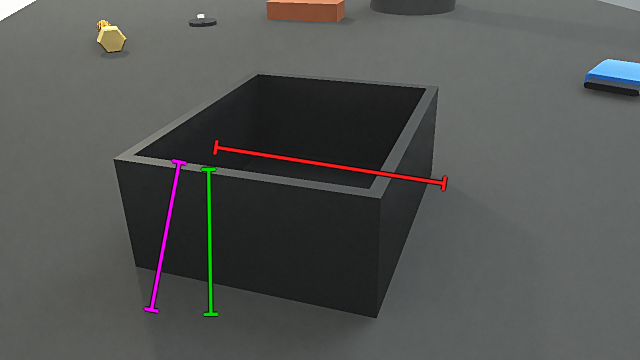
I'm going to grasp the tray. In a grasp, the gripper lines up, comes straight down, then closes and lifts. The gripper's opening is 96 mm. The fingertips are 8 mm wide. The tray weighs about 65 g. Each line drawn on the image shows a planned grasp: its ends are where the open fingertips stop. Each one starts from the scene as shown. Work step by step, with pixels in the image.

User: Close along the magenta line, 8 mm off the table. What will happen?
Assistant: Open fingertips: (179, 161) and (151, 309)
Way in: clear.
The fingers overlap it by 31 mm from their tips.
They meet a corner or a slope.
That's too steep for friction to hold.
Answer: It slips out as the fingers close.

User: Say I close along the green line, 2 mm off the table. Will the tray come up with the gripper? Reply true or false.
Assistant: Open fingertips: (208, 169) and (210, 314)
Way in: clear.
The fingers overlap it by 37 mm from their tips.
They meet a corner or a slope.
That's too steep for friction to hold.
Answer: false
